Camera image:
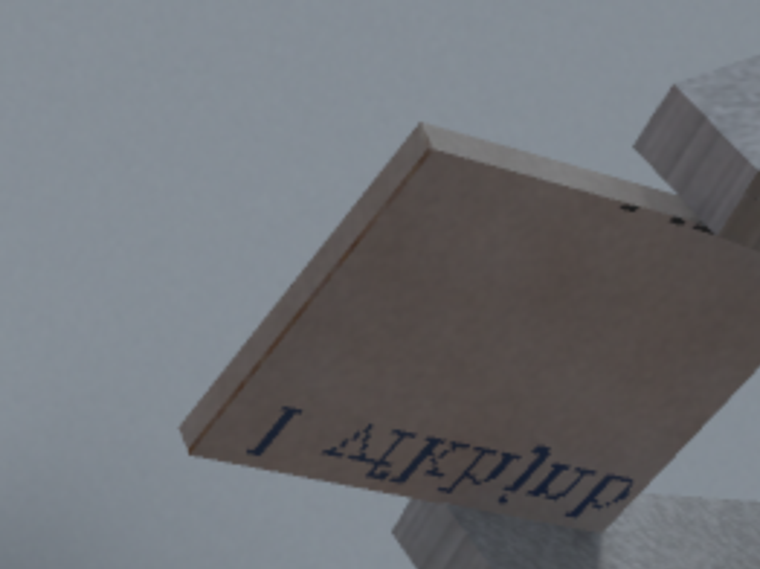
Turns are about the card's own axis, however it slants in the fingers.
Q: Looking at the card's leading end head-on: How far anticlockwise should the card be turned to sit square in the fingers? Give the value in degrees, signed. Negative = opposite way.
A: 11
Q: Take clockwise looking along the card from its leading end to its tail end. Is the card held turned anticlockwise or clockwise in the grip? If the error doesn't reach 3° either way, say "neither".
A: clockwise
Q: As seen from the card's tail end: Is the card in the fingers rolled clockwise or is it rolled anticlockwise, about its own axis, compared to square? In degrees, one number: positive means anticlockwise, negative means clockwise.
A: 11
